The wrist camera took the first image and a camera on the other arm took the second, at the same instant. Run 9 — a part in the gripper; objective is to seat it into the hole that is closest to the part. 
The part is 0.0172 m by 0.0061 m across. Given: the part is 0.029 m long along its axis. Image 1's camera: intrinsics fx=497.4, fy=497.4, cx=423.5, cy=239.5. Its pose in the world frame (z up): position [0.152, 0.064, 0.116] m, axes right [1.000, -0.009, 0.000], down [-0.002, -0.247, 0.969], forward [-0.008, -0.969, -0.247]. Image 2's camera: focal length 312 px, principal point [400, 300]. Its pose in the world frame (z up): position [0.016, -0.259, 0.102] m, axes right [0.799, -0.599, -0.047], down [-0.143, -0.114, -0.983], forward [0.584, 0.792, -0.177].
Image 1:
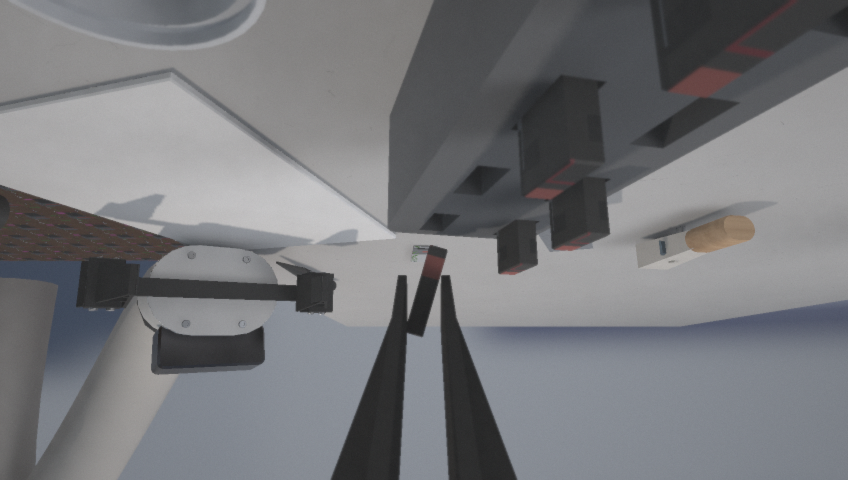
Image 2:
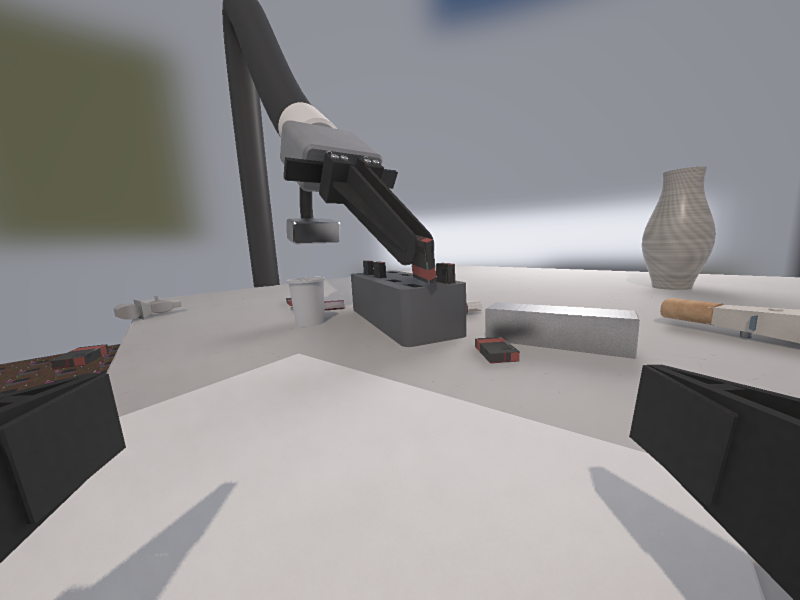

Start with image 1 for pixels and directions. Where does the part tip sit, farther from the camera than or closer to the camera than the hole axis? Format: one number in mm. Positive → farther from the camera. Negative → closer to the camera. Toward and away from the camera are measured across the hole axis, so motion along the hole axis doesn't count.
12
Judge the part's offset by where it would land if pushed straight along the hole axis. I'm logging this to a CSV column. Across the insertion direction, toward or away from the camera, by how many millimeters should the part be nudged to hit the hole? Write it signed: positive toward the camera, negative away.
12
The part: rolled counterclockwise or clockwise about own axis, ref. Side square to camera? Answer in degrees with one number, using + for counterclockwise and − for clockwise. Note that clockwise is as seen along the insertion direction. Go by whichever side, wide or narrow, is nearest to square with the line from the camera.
0.3
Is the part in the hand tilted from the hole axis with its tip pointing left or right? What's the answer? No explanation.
right
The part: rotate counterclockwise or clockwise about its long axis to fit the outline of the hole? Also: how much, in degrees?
clockwise, 14.2 degrees
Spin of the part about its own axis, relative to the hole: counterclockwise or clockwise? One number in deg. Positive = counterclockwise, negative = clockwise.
14.2
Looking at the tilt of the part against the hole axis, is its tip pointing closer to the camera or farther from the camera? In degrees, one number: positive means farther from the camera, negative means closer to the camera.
-12.9
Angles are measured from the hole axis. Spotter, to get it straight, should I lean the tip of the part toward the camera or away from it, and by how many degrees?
Away from the camera, 12.9°
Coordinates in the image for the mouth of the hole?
[438, 222]
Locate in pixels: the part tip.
[439, 247]
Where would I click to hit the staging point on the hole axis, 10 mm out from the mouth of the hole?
[438, 253]
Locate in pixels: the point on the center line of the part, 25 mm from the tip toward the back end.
[418, 318]
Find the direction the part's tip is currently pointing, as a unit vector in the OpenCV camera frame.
[0.28, -0.96, 0.02]
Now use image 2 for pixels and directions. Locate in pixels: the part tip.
[424, 279]
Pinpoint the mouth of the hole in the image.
[413, 285]
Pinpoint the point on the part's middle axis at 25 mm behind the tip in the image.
[420, 244]
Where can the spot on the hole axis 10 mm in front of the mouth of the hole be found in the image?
[412, 271]
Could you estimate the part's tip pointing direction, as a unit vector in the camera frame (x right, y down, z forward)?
[0.13, 0.85, 0.50]
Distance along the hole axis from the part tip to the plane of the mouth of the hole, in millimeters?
5 mm
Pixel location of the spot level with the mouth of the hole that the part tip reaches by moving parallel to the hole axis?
[424, 286]
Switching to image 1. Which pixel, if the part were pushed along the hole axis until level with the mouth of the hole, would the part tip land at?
[438, 232]
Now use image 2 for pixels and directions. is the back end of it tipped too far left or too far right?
left
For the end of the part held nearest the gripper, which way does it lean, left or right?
left
